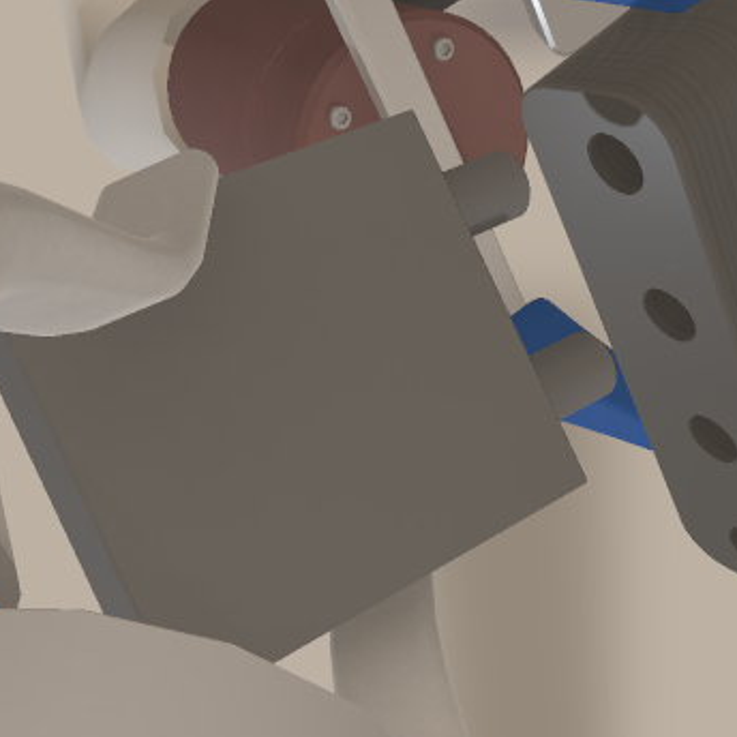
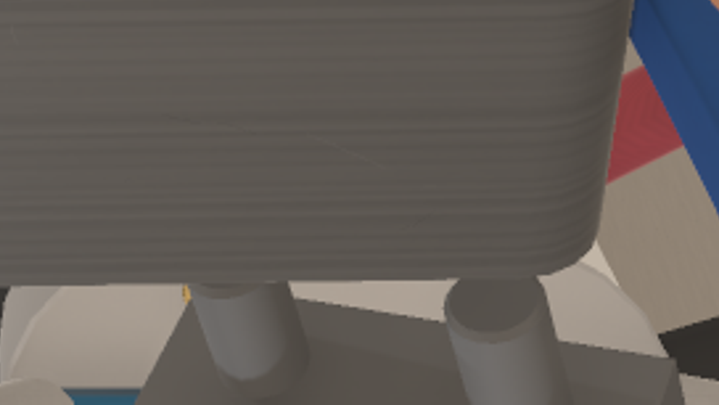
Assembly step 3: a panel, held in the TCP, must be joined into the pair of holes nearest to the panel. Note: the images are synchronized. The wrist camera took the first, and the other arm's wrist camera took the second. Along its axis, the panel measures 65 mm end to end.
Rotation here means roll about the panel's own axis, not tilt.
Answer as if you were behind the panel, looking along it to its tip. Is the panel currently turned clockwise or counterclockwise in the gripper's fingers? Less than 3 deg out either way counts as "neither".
Counterclockwise
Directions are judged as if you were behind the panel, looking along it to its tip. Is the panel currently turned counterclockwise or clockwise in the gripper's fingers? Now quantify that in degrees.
Counterclockwise, 29 deg
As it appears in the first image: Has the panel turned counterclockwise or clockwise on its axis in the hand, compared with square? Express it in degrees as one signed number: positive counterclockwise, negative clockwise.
29
